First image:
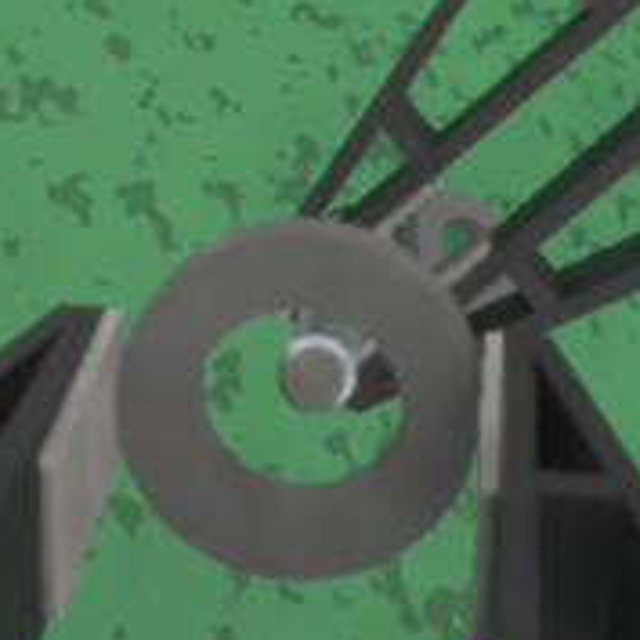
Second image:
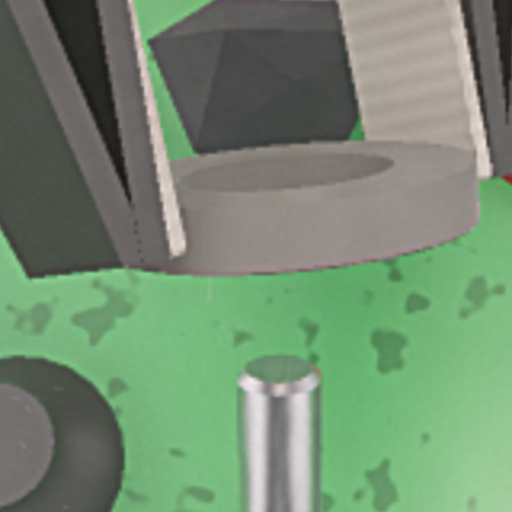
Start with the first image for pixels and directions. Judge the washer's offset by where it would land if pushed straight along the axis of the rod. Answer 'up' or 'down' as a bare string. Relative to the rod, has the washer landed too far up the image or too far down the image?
up
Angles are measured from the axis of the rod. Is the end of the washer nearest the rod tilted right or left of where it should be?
right
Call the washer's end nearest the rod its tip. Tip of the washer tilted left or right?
Right
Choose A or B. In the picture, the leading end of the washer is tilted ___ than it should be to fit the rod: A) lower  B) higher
B
